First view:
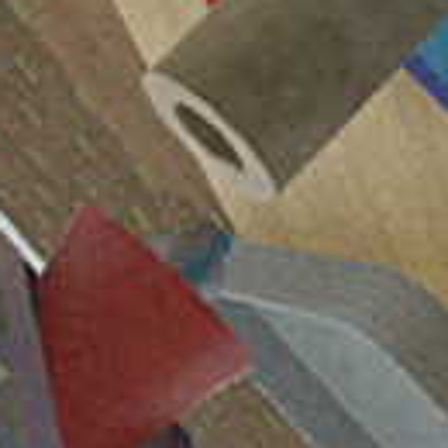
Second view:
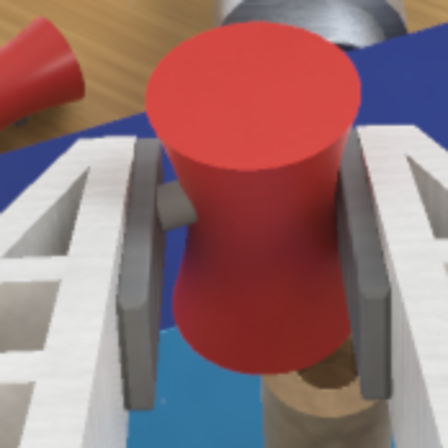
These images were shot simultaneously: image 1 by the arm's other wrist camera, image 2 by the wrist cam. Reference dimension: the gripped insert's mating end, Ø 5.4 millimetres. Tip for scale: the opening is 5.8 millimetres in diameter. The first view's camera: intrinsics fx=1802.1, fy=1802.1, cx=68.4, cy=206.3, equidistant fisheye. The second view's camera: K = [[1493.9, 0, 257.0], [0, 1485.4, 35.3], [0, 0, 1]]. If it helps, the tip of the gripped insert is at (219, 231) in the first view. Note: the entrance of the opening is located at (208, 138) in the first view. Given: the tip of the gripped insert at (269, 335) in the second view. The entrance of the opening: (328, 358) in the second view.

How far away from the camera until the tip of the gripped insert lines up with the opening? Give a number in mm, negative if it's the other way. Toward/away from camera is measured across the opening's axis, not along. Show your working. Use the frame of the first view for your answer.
The first view: leading end at (219, 231), opening at (208, 138)
The second view: leading end at (269, 335), opening at (328, 358)
Let g be the gap along the axis, d the offset away from the first view's camera, and s the offset to the right in the first view
s ≈ 4.6 mm
In the first view it looks 3.7 mm out along the axis: 0.97 g + 0.24 d - 0.01 s = 3.7
In the second view it looks 1.7 mm out along the axis: 0.57 g + 0.75 d - 0.33 s = 1.7
Solving: g = 3.4 mm, d = 1.7 mm
=> -1.7
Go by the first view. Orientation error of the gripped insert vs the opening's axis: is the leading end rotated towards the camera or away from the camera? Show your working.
If it were straight, the gripped insert would be seen about 78° from end-on
It's seen about 80° from end-on
Its back end leans 80 - 78 = 2° away from the camera, so its leading end points towards the camera
=> towards
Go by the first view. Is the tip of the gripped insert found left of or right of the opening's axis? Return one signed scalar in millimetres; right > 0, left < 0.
4.6
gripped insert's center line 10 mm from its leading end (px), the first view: (110, 344)
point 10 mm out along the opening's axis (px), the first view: (98, 250)
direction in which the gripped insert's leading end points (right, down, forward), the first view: [0.69, -0.71, 0.13]
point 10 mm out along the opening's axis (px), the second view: (329, 284)
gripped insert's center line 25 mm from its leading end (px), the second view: (254, 117)
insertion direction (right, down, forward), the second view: [0.03, 0.74, 0.68]
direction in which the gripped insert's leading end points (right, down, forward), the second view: [0.05, 0.75, 0.66]
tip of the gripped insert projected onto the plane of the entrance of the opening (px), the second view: (270, 360)
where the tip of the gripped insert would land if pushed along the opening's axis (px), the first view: (255, 193)
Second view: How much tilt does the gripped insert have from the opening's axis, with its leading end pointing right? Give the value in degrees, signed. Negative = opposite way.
1
